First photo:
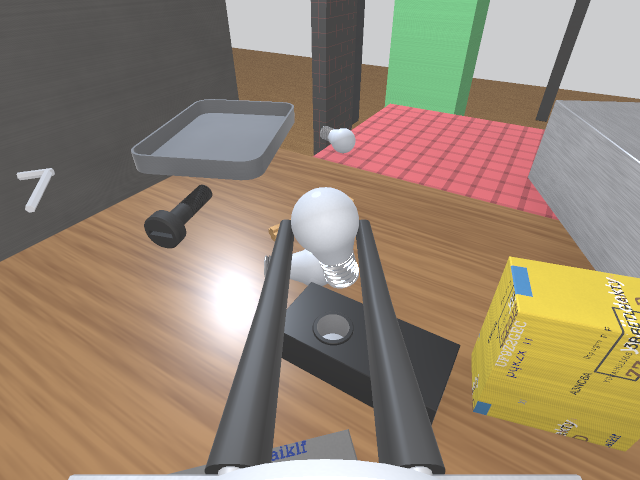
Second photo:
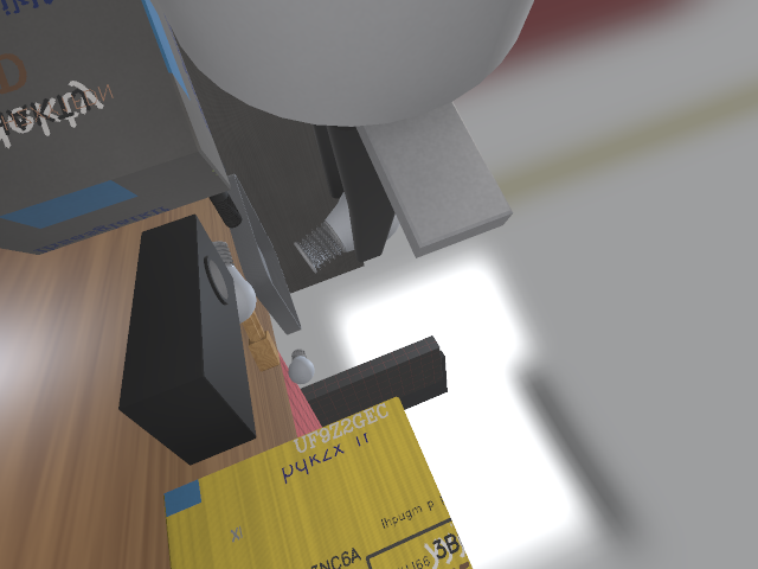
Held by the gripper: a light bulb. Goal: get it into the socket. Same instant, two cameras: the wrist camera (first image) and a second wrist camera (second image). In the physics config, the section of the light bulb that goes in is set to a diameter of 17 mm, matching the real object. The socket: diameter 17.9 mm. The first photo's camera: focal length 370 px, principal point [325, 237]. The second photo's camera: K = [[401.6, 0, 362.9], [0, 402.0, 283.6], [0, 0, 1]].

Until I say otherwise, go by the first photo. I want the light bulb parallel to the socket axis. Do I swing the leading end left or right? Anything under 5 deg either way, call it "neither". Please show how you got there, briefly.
Leading end at [342, 276]
30 mm back along its center line: [328, 230]
If it were straight, that would be at [344, 225]
The difference has a component of 16.5 px left
At about 2.28 px/mm, that's 16.5 / 2.28 = 7.2 mm
Its back end leans asin(7.2 / 30) = 14° that way, so its leading end points right
Final answer: Left
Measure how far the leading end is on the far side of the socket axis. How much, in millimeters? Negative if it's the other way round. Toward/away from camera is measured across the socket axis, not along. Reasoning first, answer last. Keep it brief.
The first photo: leading end at [342, 276], socket at [333, 326]
The second photo: leading end at [304, 258], socket at [218, 279]
Let g be the gap along the axis, d the offset away from the first photo's camera, and s the offset to the right in the first photo
s ≈ 4.2 mm
In the first photo it looks 24.2 mm out along the axis: 0.64 g + 0.77 d - 0.01 s = 24.2
In the second photo it looks 36.3 mm out along the axis: 0.98 g + 0.19 d - 0.09 s = 36.3
Solving: g = 37.3 mm, d = 0.4 mm
Final answer: 0.4
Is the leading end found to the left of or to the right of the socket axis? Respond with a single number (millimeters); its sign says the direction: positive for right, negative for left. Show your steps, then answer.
Leading end at [342, 276], socket at [333, 326]
Gap along the axis ≈ 37.4 mm
Pushed straight in, it lands at [340, 326]
Its miss has a component of 7.7 px right
Scale that way ≈ 1.82 px/mm
Offset = 7.7 / 1.82 = 4.2 mm
Final answer: 4.2
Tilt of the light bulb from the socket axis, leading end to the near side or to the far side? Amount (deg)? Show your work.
Leading end at [342, 276]
30 mm back along its center line: [328, 230]
If it were straight, that would be at [344, 225]
The difference has a component of 3.7 px to the near side
At about 1.32 px/mm, that's 3.7 / 1.32 = 2.8 mm
Its back end leans asin(2.8 / 30) = 5° that way, so its leading end points to the far side
Final answer: 5 deg to the far side
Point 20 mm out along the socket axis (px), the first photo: [333, 301]
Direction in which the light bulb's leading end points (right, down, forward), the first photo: [0.24, 0.73, 0.64]
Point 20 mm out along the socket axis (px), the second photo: [263, 263]
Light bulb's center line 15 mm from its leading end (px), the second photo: [332, 238]
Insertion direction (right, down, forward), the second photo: [-0.93, 0.35, -0.11]
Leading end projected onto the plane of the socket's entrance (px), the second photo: [221, 288]
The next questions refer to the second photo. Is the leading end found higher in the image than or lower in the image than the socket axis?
Lower
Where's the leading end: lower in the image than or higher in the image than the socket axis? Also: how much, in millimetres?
4.1 mm lower
